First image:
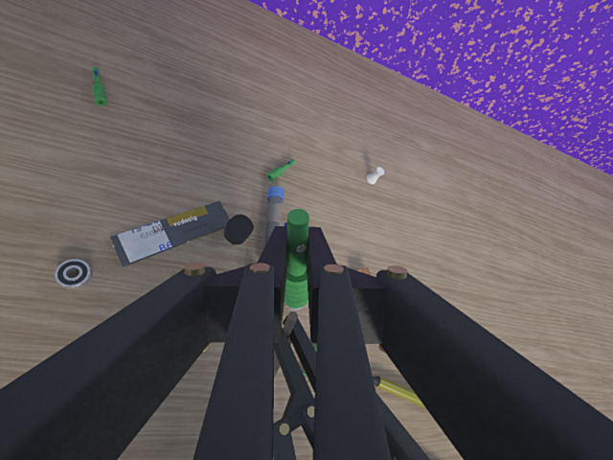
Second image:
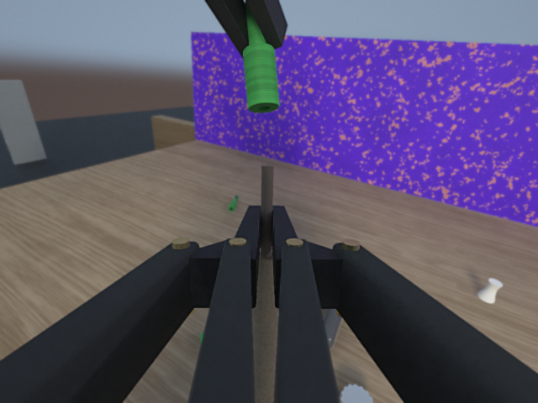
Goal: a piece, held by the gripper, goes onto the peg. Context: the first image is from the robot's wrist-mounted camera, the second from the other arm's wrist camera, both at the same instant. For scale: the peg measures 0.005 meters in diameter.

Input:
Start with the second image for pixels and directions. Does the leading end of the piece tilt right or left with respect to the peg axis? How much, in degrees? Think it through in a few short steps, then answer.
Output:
Leading end at (263, 108)
30 mm back along its center line: (257, 32)
If it were straight, that would be at (265, 27)
The difference has a component of 8.4 px left
At about 2.56 px/mm, that's 8.4 / 2.56 = 3.3 mm
Its rear end leans asin(3.3 / 30) = 6° that way, so its leading end points right
Final answer: 6° right
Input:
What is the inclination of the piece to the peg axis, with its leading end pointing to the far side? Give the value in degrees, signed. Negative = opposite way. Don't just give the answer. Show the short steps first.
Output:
If it were straight, the piece would be seen about 101° from end-on
It's seen about 108° from end-on
Its rear end leans 108 - 101 = 7° to the far side, so its leading end points to the near side
Final answer: -7
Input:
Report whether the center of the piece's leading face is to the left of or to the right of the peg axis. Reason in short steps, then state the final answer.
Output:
Leading end at (263, 108), peg at (267, 166)
Gap along the axis ≈ 23.0 mm
Pushed straight on, it lands at (262, 165)
Its miss has a component of 4.7 px left
Scale that way ≈ 2.42 px/mm
Offset = 4.7 / 2.42 = 1.9 mm
Final answer: Left
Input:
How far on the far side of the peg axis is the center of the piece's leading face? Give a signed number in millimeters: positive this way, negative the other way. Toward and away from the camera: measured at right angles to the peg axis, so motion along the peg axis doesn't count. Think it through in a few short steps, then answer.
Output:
The second image: leading end at (263, 108), peg at (267, 166)
The first image: leading end at (296, 295), peg at (293, 315)
Let g be the gap along the axis, d the offset away from the second image's camera, and s the offset to the right in the second image
s ≈ -2.0 mm
In the second image it looks 23.0 mm out along the axis: 1.0 g + 0.02 d = 23.0
In the first image it looks -2.2 mm across the axis (right is positive): -0.76 d + 0.65 s = -2.2
Solving: g = 23.0 mm, d = 1.2 mm
Final answer: 1.2
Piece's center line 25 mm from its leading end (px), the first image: (296, 264)
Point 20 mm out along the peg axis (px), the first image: (299, 299)
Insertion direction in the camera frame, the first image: [-0.19, 0.61, 0.77]
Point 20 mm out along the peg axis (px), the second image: (268, 115)
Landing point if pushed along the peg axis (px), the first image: (288, 315)
